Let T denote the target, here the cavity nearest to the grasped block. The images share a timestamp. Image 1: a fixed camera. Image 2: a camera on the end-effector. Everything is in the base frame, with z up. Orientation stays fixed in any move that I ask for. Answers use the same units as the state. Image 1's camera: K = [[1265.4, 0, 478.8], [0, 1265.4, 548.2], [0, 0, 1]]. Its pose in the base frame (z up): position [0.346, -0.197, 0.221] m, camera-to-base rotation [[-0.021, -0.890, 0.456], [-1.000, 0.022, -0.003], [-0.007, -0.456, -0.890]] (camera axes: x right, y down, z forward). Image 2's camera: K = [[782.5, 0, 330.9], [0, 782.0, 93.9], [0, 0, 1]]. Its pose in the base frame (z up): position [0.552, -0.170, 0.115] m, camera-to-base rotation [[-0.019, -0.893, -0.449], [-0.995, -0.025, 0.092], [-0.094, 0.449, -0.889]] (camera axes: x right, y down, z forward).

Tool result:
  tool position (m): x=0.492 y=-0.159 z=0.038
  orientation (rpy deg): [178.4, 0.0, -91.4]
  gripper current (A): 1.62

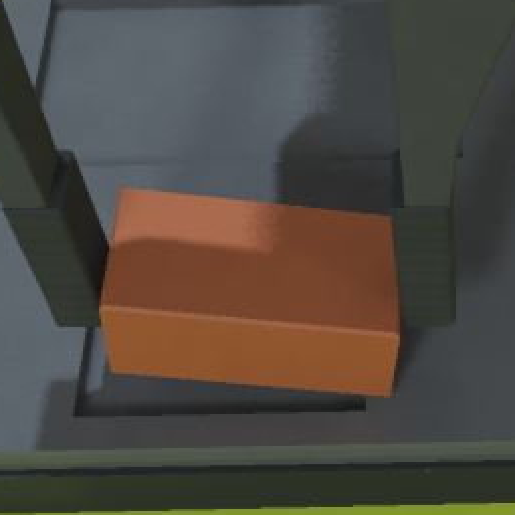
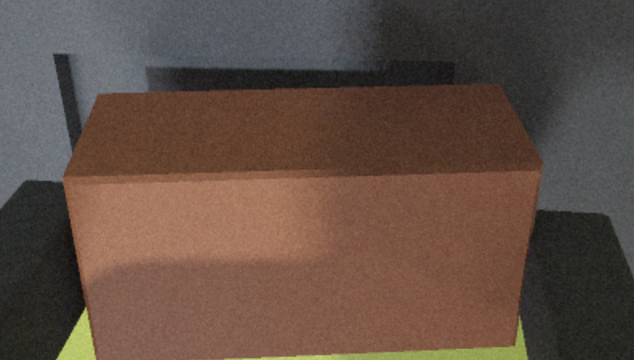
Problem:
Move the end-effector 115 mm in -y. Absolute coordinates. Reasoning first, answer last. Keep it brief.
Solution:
Now at x=0.492 y=-0.159 z=0.038
Move by x=0.000 y=-0.115 z=0.000
x: 0.492 + 0.000 = 0.492
y: -0.159 - 0.115 = -0.274
z: 0.038 + 0.000 = 0.038
Final answer: x=0.492 y=-0.274 z=0.038
